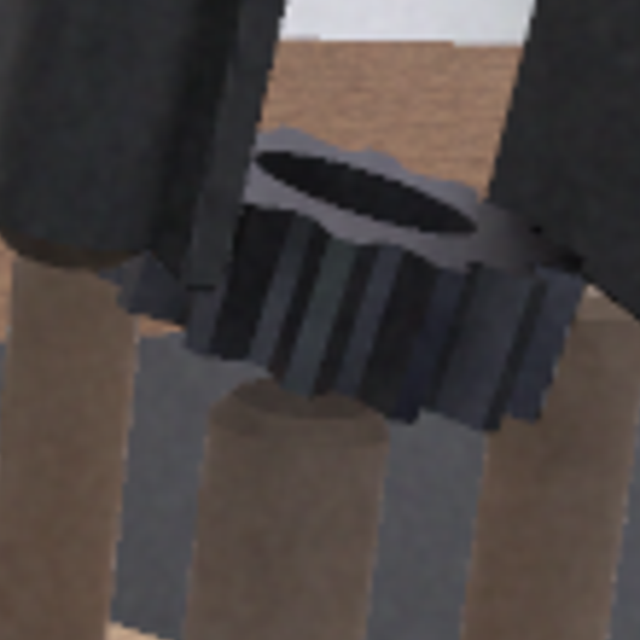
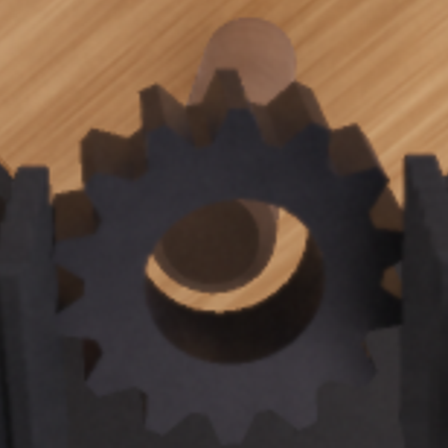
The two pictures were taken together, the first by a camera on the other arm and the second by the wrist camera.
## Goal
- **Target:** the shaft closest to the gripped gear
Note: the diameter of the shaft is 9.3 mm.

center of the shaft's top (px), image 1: (302,398)
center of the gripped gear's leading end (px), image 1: (318,333)
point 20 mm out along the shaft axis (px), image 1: (348,5)
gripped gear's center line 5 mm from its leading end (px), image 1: (348,242)
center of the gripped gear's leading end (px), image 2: (222,234)
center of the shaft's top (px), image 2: (210,238)
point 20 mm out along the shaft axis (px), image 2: (183,355)
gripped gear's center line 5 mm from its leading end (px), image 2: (230,265)
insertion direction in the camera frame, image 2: [0.08, -0.32, 0.94]
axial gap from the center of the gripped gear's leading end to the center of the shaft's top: 3.0 mm
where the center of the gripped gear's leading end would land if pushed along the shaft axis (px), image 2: (225,219)
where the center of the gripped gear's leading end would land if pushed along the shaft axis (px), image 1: (311,390)

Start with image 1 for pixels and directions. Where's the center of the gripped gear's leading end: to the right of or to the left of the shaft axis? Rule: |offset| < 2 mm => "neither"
neither

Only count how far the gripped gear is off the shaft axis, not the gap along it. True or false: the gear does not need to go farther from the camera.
True

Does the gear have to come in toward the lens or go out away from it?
in

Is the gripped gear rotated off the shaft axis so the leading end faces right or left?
left

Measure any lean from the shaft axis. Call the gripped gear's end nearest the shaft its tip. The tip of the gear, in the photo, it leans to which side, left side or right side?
left

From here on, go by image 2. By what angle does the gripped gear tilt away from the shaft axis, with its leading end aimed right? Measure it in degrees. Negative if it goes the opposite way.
-11

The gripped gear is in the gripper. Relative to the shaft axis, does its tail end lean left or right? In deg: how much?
11° right
